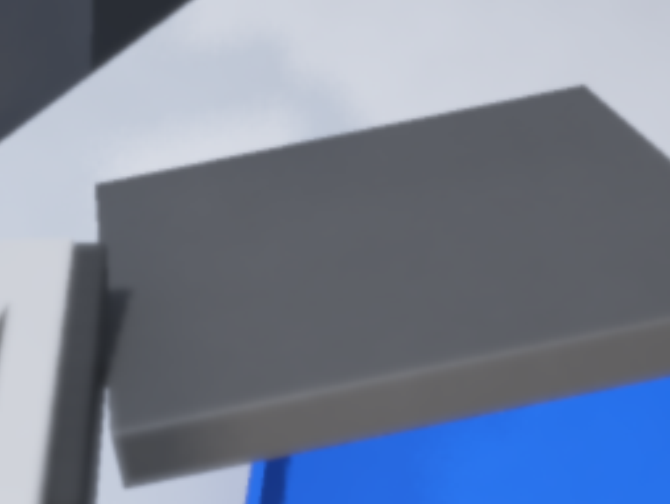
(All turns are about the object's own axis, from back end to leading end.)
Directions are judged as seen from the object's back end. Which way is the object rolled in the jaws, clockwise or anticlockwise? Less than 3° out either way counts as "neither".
Anticlockwise
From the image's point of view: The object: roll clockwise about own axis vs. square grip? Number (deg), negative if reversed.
-10
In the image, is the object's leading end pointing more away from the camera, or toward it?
Away
